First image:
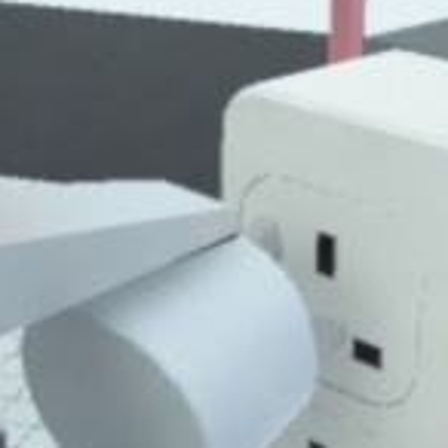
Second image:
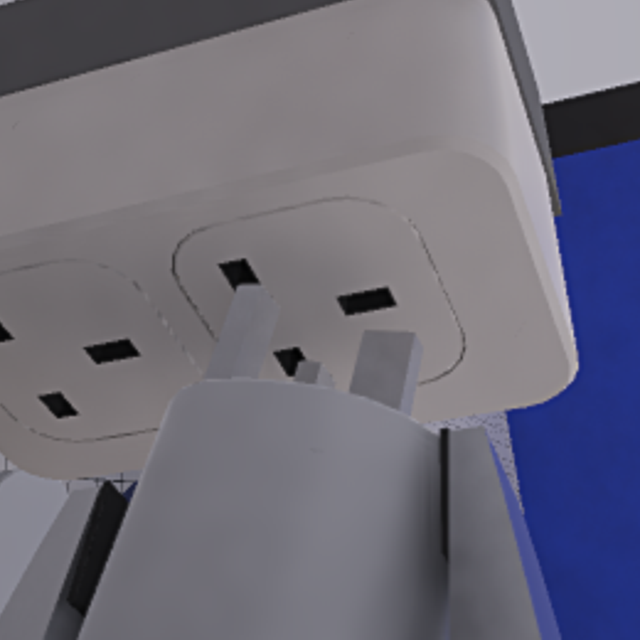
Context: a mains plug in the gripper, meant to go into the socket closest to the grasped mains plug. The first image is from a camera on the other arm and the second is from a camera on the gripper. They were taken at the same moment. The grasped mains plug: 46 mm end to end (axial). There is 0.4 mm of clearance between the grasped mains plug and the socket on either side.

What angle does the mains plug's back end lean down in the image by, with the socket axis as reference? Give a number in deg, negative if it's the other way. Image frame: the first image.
15
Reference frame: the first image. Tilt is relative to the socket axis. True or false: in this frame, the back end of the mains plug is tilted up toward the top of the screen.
False
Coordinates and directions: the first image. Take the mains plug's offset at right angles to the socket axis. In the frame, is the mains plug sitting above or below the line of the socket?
Above
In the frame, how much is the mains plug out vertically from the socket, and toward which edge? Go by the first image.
7.3 mm, toward the top edge
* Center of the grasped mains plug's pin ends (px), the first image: [278, 269]
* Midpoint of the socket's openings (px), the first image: [324, 291]
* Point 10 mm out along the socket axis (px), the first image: [289, 307]
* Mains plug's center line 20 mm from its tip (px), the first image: [212, 329]
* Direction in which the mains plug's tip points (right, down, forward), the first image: [0.50, -0.52, 0.69]
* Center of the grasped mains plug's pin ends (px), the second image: [347, 335]
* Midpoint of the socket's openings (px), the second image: [322, 310]
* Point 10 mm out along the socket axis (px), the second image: [316, 363]
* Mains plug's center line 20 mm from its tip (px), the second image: [311, 473]
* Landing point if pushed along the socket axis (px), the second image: [351, 287]
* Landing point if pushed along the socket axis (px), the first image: [310, 255]
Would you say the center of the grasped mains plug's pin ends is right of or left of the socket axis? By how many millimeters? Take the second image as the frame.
4.2 mm right
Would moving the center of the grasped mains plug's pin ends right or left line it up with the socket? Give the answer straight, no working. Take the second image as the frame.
Left
